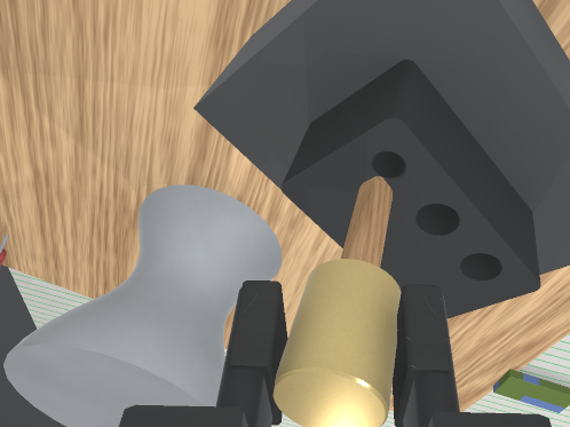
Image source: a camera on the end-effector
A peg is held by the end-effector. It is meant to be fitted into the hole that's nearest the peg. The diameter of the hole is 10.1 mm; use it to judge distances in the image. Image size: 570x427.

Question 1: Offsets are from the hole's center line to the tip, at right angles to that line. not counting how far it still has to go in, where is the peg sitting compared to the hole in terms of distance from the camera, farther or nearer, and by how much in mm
nearer, 1.0 mm

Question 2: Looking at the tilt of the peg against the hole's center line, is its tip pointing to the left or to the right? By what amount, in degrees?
left, 1°

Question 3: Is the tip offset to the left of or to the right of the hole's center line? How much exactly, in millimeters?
left, 1.8 mm

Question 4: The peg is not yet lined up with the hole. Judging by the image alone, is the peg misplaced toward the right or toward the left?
Toward the left

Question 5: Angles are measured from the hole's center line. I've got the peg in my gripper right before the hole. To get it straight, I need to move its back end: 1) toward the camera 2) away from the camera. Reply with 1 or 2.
2

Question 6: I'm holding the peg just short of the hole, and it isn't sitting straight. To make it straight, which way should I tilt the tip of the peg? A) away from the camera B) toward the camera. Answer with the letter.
B

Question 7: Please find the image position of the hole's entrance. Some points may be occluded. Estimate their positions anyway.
[388, 166]

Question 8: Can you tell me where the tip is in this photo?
[378, 181]

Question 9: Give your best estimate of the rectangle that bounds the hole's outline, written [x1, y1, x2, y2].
[371, 152, 404, 179]

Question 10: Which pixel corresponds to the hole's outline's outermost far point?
[385, 178]

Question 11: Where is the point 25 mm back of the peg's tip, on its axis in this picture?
[365, 239]

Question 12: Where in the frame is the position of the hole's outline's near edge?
[391, 153]

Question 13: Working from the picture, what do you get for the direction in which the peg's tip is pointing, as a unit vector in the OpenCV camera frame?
[0.17, -0.60, 0.78]

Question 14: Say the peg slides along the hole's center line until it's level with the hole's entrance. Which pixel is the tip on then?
[382, 162]

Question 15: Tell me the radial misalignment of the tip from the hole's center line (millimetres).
2.0 mm
